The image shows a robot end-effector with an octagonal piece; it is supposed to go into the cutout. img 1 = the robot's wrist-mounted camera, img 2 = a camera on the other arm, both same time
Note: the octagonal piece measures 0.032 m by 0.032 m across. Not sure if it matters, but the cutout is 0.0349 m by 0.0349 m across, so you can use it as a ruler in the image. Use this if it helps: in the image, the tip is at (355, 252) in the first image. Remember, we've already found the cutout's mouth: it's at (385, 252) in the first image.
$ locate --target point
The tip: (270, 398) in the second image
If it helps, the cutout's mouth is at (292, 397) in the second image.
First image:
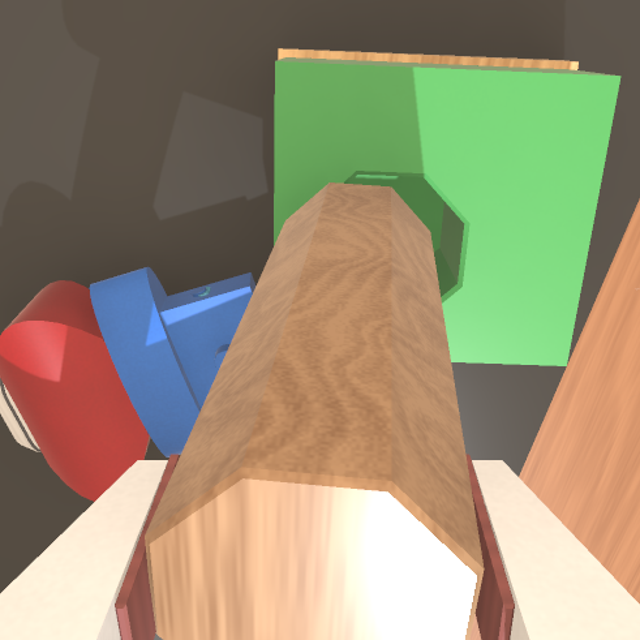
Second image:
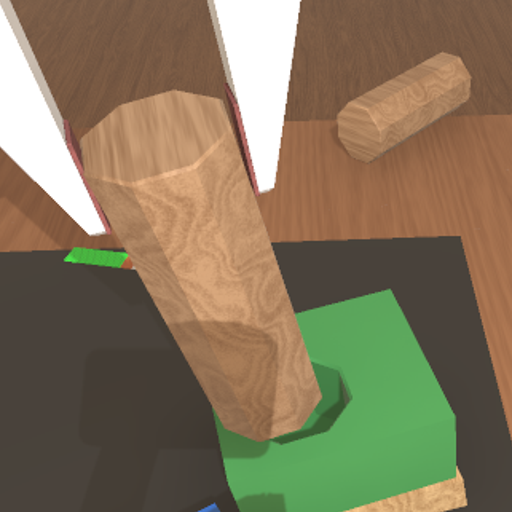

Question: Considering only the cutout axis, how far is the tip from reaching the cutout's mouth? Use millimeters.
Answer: 2 mm
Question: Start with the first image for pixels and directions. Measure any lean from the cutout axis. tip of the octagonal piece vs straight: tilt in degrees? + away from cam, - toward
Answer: -3°
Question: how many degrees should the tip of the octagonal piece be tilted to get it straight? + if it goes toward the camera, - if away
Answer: -3°
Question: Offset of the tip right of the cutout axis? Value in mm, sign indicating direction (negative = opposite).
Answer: -7
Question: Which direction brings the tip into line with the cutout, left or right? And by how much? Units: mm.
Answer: right, 7 mm
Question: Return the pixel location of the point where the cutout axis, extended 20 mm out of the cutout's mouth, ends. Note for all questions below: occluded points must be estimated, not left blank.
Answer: (392, 283)
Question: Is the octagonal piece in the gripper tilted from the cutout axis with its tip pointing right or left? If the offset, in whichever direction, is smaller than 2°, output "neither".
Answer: right
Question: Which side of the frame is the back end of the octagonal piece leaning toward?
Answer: Left
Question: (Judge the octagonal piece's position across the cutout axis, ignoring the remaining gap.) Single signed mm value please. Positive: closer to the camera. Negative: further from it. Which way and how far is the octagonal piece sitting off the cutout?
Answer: 2
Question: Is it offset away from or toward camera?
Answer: Toward
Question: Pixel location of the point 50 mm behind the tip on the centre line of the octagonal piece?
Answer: (340, 370)
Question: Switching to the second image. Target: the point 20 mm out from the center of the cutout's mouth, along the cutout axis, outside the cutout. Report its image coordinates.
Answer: (280, 352)
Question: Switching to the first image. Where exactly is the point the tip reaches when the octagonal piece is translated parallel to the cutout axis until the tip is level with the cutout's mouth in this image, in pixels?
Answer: (355, 250)
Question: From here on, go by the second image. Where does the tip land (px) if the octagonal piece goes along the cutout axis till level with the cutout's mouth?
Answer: (271, 402)
